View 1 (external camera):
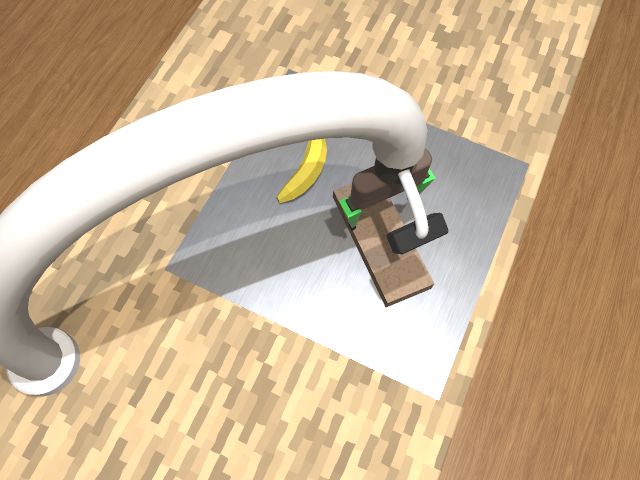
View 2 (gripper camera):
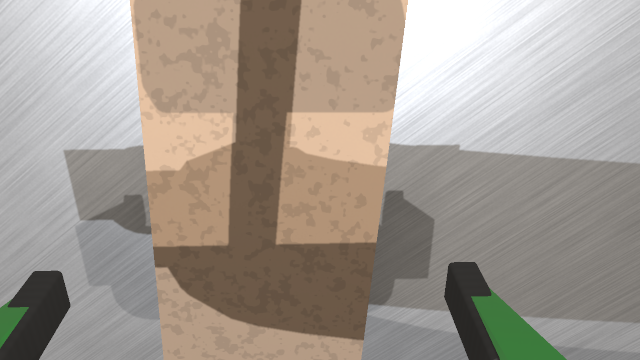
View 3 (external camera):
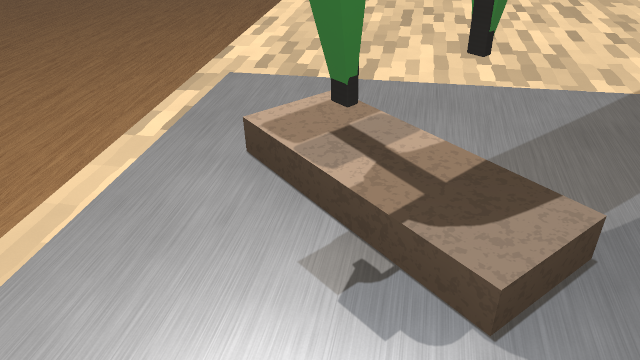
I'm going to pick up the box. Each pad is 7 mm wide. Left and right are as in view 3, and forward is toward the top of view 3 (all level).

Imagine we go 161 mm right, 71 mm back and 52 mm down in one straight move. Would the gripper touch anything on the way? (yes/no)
yes
